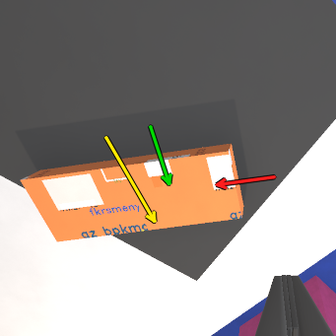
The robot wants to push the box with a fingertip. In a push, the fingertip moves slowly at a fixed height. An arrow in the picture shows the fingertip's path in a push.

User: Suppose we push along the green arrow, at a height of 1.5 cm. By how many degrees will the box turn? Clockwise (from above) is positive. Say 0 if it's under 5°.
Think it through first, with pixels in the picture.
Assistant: The push goes from [150, 126] to [169, 183].
In the picture, it goes mostly down.
The center of mass is at [141, 194].
The push's line passes right of the center of mass.
Pushing down, right of the center of mass, turns it clockwise.
Answer: 17
